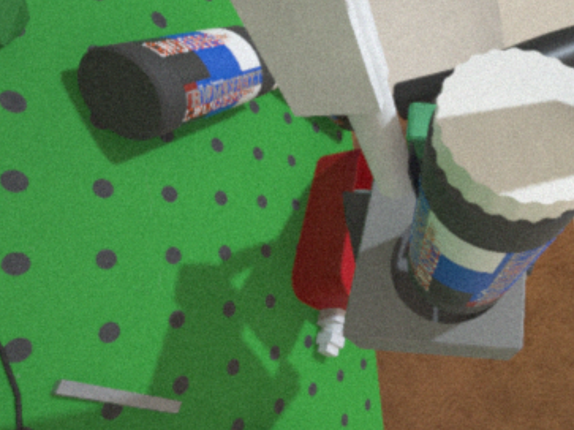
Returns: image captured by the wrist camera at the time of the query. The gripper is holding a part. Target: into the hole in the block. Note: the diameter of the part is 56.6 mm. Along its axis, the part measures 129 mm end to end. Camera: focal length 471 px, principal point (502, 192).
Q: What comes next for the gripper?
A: Swing the part's tail end 7° left, pivoting on its leading end. Move the part 5.2 mm left. Then push it straight in.
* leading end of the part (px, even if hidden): (461, 260)
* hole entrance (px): (451, 263)
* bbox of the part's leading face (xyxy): [410, 215, 509, 310]
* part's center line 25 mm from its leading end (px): (469, 244)
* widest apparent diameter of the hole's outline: 120 px
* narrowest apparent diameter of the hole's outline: 115 px
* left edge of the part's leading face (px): (411, 255)
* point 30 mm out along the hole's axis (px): (452, 244)
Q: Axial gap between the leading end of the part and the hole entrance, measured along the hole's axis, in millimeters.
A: Unclear at this size: roughly 0 to 25 mm. A closer look would help.
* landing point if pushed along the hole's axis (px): (461, 262)
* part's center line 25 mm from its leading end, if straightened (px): (463, 244)
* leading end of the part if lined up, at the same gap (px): (451, 260)
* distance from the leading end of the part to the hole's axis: 5.2 mm
